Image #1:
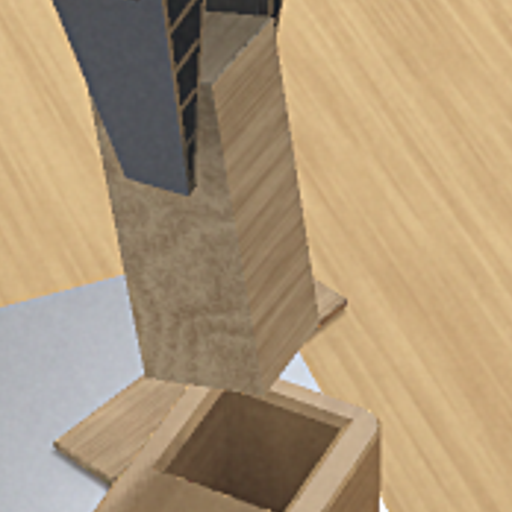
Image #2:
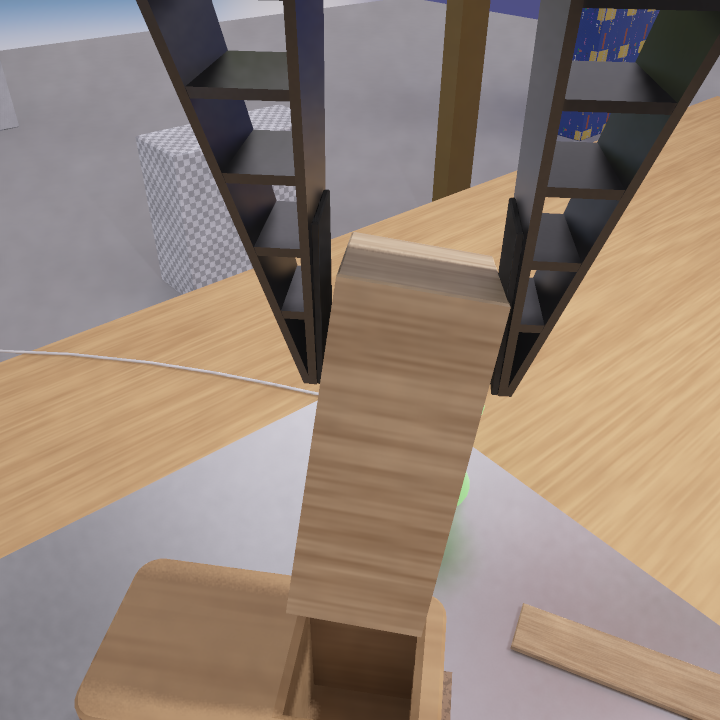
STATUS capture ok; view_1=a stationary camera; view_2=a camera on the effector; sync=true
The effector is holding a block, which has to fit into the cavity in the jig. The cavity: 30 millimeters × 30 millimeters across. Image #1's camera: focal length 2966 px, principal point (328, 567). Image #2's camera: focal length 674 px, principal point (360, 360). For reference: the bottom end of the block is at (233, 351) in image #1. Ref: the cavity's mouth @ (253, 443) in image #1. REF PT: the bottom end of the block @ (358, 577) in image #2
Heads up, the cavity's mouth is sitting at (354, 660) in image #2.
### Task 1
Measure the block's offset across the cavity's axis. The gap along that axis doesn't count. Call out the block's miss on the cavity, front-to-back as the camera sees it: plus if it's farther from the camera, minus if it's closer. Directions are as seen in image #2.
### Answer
+4.3 mm

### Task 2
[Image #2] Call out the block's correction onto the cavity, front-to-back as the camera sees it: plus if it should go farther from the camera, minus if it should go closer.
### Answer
-4.3 mm

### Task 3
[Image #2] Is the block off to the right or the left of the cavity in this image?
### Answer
The right

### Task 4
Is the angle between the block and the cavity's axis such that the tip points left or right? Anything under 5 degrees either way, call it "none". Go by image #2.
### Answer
Left

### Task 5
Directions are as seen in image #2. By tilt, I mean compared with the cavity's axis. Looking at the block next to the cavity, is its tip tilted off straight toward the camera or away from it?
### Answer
Its tip is tilted off toward the camera.

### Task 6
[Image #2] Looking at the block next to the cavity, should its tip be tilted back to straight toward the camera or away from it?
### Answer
Its tip should be tilted back away from the camera.

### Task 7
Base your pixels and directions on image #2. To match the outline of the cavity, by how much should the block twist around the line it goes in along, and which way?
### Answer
Clockwise, 3°.

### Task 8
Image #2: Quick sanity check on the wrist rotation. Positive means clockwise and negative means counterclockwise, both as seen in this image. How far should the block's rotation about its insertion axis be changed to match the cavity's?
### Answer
3°
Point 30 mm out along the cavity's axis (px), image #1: (250, 350)
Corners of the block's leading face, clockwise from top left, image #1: (204, 309), (317, 325), (264, 395), (147, 378)
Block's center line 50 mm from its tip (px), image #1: (198, 155)
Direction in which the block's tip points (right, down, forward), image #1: [0.13, 0.79, 0.60]
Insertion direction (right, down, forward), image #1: [0.00, 0.66, 0.75]
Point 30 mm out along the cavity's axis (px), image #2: (355, 587)
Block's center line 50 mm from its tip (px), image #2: (397, 390)
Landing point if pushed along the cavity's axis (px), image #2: (357, 644)
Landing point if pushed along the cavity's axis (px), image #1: (236, 437)

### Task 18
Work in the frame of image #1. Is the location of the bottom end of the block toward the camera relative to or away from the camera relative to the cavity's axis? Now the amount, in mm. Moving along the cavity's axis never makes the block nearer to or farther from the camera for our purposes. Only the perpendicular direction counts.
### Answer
Away, 2.2 mm

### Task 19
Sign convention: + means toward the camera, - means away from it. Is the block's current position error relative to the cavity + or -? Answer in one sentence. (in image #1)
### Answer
The error is -.

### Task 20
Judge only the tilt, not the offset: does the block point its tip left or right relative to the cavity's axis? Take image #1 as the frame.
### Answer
Right
